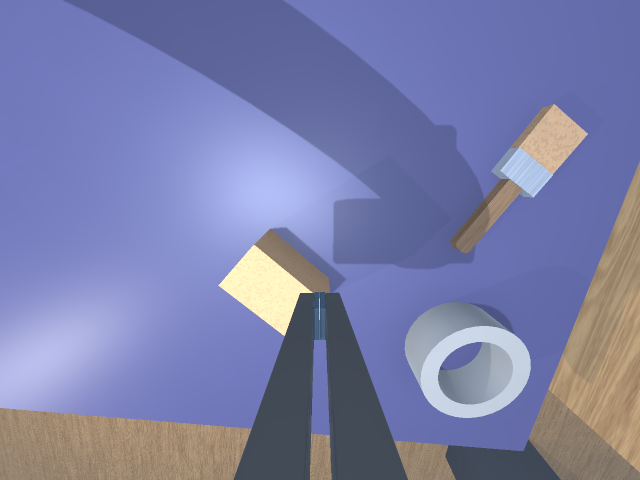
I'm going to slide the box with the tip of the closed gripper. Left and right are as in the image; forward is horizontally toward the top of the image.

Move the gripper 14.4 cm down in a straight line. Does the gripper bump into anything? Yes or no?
No
